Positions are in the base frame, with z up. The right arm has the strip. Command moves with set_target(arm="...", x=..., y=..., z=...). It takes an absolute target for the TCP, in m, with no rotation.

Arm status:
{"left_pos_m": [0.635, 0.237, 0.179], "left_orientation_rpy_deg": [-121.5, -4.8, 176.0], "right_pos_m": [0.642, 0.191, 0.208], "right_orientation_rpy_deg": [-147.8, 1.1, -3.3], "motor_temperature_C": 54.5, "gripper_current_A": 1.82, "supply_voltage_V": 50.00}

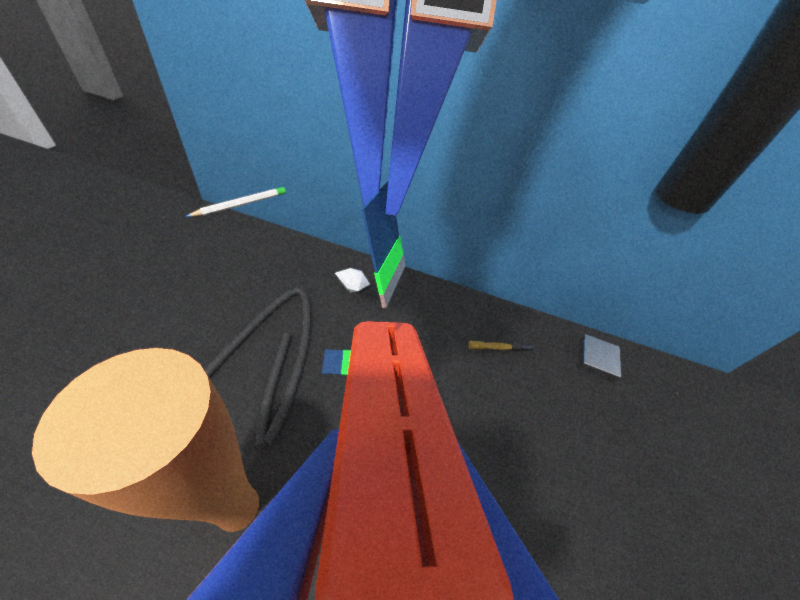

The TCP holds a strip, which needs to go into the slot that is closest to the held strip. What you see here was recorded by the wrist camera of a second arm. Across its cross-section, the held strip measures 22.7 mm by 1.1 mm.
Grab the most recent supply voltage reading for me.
50.00 V
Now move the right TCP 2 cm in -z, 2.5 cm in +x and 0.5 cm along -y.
set_target(arm="right", x=0.667, y=0.186, z=0.188)
